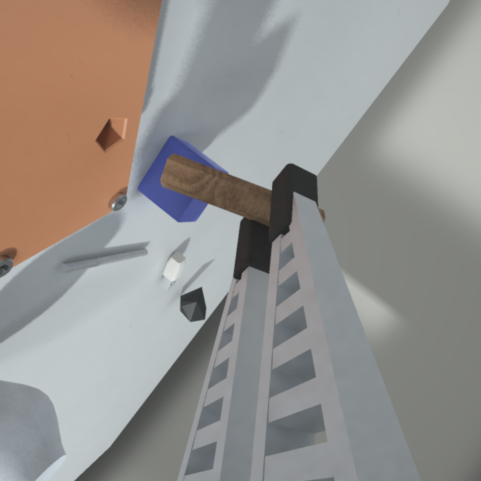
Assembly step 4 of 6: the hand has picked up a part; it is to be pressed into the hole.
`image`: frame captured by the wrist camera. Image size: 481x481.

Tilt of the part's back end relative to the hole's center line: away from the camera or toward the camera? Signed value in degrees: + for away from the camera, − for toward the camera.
+13

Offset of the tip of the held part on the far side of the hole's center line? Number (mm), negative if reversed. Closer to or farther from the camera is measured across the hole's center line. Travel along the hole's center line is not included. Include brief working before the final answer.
Tip at [166, 169], hole at [112, 134]
Gap along the axis ≈ 13.9 mm
Pushed straight in, it lands at [123, 136]
Its miss has a component of 10.1 px away from the camera
Scale that way ≈ 2.49 px/mm
Offset = 10.1 / 2.49 = 4.1 mm
Final answer: +4.1

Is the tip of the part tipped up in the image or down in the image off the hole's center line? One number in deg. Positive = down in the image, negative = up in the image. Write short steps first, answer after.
Tip at [166, 169]
20 mm back along its center line: [246, 199]
If it were straight, that would be at [232, 221]
The difference has a component of 26.0 px up in the image
At about 4.34 px/mm, that's 26.0 / 4.34 = 6.0 mm
Its back end leans asin(6.0 / 20) = 17° that way, so its tip points down in the image
Final answer: +17

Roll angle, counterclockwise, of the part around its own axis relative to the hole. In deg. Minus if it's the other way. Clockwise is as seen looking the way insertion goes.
0
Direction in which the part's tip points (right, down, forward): [-0.94, -0.35, -0.05]
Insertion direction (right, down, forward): [-0.78, -0.61, 0.17]
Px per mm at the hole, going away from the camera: 2.6
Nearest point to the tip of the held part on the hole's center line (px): [157, 169]
